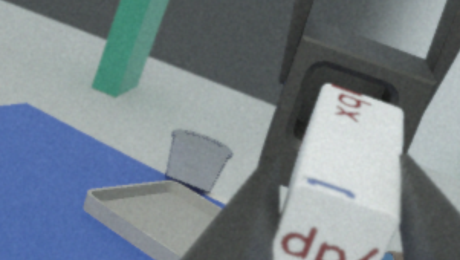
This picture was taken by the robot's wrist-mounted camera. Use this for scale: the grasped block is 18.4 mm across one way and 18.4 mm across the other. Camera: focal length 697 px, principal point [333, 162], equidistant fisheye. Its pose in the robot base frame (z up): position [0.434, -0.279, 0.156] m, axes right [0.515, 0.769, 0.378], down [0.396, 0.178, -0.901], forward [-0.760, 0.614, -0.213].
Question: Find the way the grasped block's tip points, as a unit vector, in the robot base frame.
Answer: [-0.80, 0.52, 0.30]
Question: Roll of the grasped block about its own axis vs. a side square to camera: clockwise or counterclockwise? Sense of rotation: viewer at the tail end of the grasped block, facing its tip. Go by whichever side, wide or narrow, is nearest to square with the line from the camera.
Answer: Clockwise
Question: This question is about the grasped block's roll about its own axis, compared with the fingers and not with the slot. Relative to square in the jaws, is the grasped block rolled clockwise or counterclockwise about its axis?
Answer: Clockwise
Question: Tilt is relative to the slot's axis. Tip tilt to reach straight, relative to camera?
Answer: 8° away from the camera.
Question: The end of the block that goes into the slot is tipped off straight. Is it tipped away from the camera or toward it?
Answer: toward
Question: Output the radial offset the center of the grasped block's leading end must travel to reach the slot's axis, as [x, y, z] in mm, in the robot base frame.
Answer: [-0.5, 0.5, -5.2]
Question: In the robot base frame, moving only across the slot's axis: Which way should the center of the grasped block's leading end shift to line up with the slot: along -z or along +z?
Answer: -z
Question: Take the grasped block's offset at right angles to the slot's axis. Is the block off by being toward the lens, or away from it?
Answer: Toward the lens, 4.9 mm.
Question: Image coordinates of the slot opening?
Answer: [341, 116]
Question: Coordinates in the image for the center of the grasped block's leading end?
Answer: [350, 131]
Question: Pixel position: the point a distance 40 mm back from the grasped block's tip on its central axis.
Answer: [332, 239]
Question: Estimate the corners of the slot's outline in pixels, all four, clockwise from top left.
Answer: [316, 65], [394, 92], [365, 165], [289, 139]
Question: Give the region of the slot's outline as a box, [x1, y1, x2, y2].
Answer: [289, 65, 394, 165]
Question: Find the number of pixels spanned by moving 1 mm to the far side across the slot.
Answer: 3.7
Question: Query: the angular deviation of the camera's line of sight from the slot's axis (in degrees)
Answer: 18°
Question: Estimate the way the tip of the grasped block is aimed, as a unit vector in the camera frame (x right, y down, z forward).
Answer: [0.10, -0.49, 0.86]
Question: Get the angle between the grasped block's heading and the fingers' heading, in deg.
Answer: 10°
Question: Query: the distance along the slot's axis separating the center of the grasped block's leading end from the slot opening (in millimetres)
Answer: 25.9 mm
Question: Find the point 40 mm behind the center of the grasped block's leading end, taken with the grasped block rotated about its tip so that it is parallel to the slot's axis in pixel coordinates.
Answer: [355, 210]
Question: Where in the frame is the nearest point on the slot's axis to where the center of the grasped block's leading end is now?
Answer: [342, 152]
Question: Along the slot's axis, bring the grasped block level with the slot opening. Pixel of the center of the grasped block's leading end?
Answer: [349, 97]
